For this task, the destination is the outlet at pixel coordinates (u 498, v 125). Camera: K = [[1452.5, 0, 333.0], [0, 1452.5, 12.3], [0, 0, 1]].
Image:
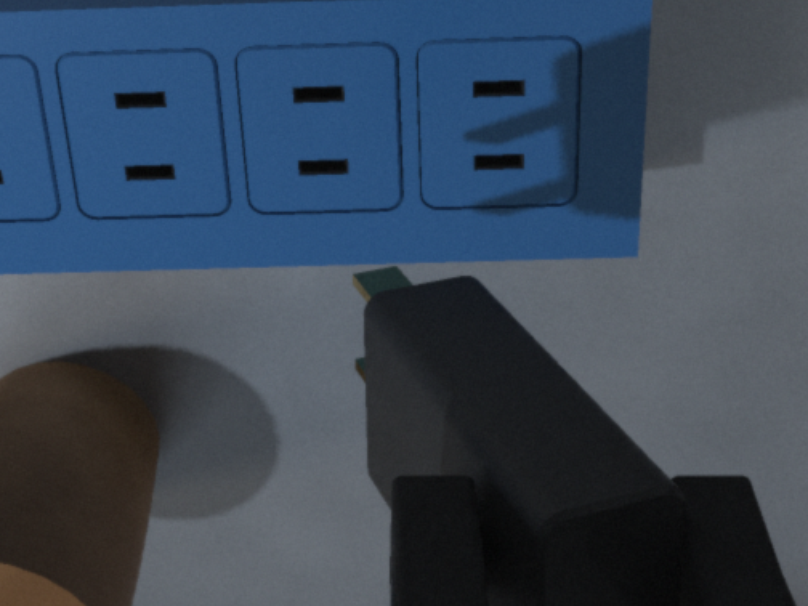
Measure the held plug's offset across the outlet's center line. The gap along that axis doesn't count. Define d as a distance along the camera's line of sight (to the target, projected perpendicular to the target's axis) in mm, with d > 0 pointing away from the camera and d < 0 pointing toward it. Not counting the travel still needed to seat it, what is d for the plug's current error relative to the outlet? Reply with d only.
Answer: 12

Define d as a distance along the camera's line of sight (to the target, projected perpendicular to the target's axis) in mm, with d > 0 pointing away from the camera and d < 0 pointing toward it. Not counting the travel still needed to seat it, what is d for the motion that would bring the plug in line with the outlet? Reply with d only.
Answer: -12

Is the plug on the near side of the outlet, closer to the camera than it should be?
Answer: No

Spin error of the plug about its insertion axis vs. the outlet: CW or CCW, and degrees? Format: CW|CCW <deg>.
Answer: CW 3

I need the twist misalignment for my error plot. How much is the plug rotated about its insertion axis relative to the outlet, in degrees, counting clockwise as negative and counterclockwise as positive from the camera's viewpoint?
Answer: -3°

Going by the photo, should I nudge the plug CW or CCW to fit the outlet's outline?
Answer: Nudge it 3° CCW.

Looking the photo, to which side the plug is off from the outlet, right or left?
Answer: Left

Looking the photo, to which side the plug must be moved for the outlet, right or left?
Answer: Right

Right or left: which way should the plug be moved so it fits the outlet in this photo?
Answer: right

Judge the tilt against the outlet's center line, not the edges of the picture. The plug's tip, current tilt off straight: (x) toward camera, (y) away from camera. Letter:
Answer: y

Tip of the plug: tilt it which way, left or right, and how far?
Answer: 21° to the right
